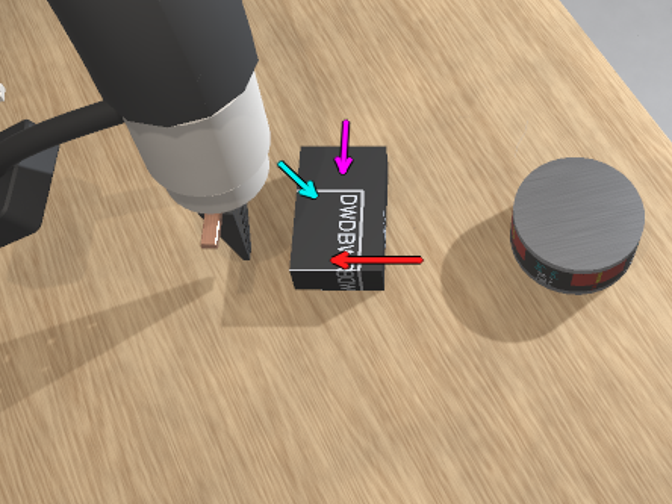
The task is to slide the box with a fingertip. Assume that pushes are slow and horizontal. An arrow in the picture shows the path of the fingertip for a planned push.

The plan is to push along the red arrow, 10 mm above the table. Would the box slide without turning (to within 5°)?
No
